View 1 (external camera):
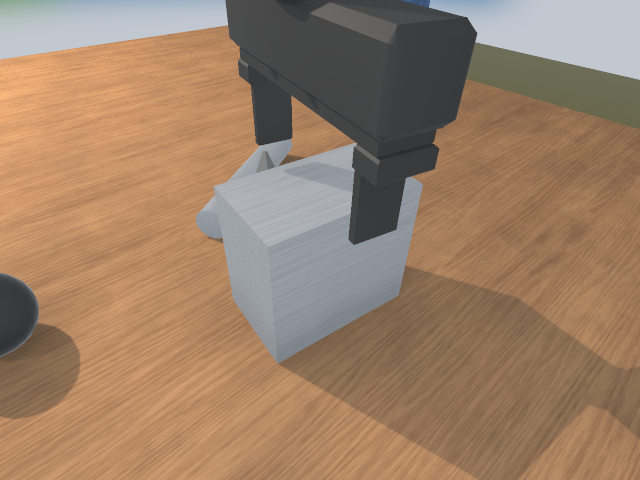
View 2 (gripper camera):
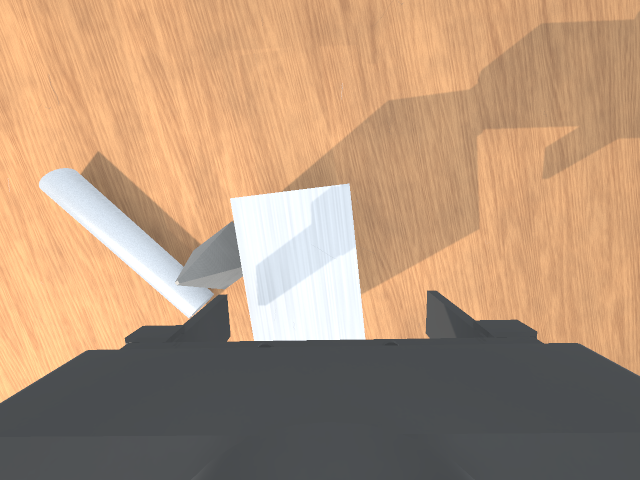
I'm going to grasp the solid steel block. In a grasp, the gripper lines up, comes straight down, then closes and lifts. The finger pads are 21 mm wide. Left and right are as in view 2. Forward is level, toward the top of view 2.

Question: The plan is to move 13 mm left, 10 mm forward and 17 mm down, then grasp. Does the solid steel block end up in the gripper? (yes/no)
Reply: no

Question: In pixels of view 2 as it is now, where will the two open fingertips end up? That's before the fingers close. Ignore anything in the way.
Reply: (216, 282) and (388, 279)
